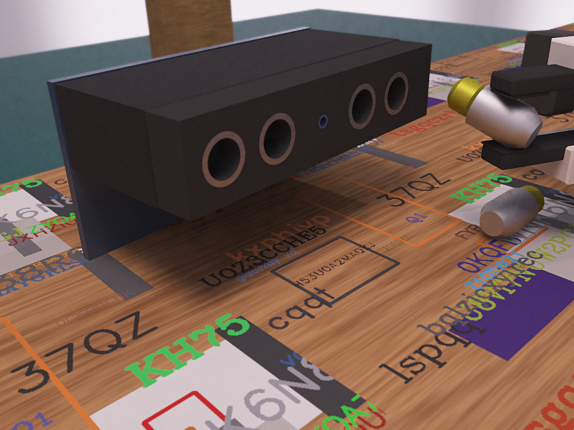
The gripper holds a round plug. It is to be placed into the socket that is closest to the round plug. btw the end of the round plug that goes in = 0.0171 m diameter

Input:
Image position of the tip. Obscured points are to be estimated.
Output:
(454, 90)

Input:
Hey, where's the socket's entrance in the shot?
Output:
(396, 93)

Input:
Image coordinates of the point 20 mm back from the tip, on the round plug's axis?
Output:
(489, 110)

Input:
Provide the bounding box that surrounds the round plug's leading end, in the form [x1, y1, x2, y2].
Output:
[447, 79, 461, 100]

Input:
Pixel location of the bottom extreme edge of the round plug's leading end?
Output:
(448, 101)

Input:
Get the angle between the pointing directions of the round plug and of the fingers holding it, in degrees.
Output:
61

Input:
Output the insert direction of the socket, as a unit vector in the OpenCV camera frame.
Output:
[-0.74, -0.28, 0.61]

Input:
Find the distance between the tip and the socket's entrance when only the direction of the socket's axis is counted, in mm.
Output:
33.3

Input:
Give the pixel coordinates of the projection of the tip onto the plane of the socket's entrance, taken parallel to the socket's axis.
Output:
(397, 80)

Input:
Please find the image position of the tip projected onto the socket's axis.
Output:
(453, 103)

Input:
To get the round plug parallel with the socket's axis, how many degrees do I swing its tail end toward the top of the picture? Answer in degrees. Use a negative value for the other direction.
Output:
19

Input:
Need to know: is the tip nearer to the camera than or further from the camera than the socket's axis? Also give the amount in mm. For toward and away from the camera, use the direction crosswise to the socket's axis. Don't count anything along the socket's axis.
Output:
2.1 mm nearer

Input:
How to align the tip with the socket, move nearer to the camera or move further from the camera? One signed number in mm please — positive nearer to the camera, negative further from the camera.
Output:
-2.1

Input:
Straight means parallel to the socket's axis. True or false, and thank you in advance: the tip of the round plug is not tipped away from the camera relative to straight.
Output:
True

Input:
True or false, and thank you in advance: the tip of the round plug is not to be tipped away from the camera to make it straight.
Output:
False

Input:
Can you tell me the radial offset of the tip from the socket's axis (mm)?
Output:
7.0
